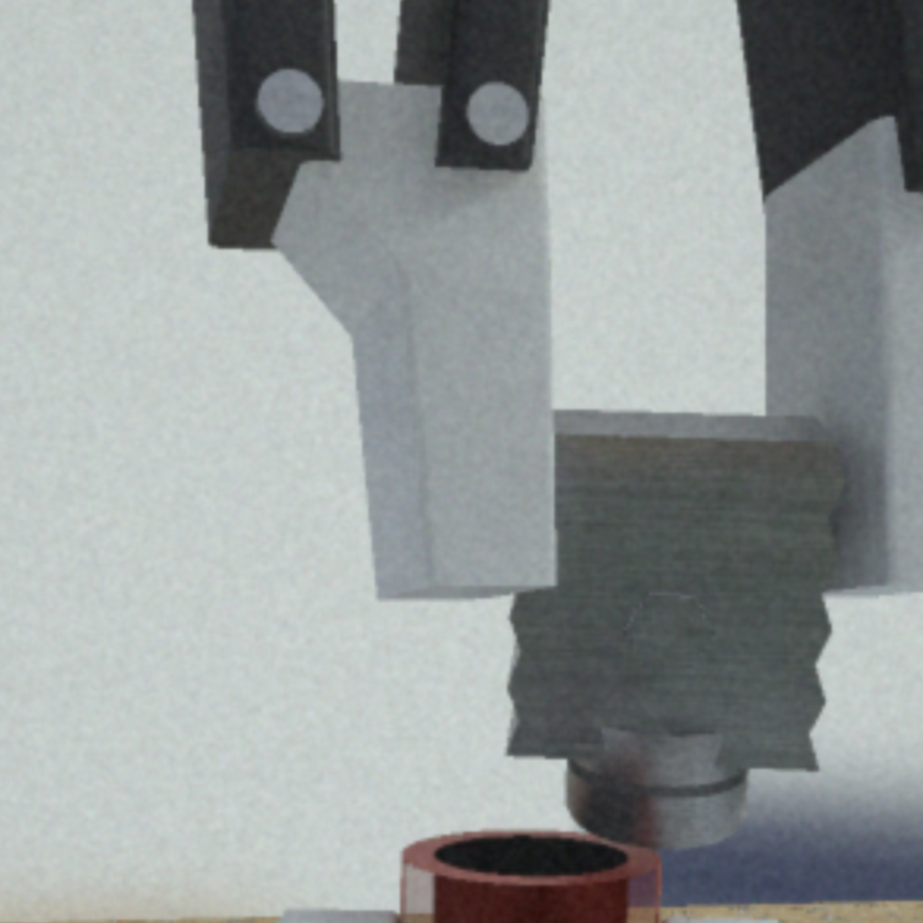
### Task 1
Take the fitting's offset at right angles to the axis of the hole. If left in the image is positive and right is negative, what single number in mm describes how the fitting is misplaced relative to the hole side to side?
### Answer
-10.6 mm
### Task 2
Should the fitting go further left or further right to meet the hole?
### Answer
left
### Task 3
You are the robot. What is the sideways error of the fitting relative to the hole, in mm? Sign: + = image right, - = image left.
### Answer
+10.6 mm
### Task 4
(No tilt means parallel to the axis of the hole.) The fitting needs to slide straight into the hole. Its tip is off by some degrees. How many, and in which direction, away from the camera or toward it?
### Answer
13 degrees, away from the camera.
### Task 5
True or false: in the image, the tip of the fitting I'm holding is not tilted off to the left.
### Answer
False
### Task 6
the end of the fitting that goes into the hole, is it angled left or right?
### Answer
left
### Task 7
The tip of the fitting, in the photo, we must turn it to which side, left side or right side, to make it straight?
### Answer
right
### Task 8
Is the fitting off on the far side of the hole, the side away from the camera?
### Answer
Yes
